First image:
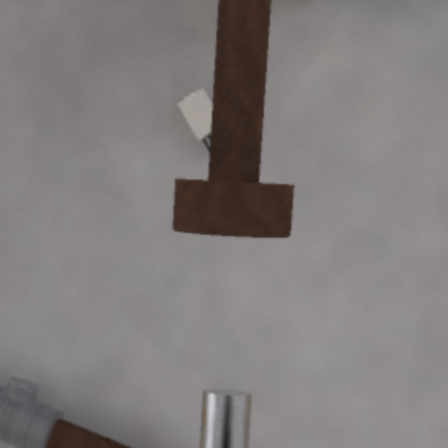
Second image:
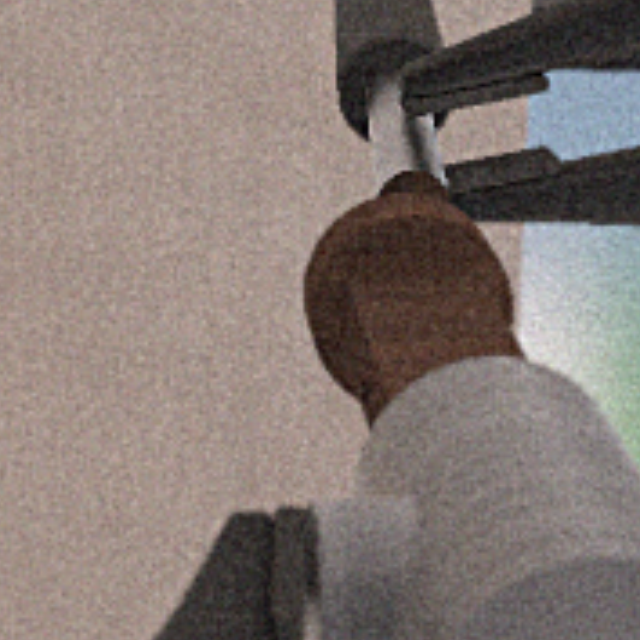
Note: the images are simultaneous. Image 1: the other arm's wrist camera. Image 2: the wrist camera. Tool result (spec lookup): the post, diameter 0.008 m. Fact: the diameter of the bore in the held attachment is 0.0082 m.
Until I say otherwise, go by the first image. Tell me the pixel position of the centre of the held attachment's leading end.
[231, 233]

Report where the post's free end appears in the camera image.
[227, 392]

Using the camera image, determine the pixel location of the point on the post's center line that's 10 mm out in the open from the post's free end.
[231, 330]

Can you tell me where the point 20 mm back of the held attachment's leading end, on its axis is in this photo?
[239, 106]

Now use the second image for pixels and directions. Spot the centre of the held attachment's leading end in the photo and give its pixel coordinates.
[401, 288]

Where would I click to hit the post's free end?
[413, 206]

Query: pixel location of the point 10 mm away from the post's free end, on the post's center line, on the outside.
[417, 232]

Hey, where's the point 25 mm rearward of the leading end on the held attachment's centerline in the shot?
[439, 375]

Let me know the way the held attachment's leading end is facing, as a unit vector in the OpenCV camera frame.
[-0.13, -0.18, 0.98]

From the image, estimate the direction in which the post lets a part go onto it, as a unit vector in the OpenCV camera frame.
[-0.04, -0.19, 0.98]

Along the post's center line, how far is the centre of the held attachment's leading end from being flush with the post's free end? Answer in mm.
25.5 mm

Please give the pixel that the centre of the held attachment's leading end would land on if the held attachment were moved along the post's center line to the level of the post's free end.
[392, 215]

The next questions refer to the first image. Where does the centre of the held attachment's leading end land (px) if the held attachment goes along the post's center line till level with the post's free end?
[222, 390]

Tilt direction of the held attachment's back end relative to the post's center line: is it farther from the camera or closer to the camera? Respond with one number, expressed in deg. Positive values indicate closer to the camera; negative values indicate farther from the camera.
6

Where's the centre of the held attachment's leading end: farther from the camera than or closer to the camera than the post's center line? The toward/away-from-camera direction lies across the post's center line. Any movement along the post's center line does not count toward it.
farther

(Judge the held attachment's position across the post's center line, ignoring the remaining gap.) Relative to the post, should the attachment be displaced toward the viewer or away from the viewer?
Toward the viewer

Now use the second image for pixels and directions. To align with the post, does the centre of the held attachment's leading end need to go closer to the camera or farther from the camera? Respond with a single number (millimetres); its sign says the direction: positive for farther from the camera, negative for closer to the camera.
-0.7

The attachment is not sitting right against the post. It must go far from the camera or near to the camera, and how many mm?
Near to the camera, by 0.7 mm.
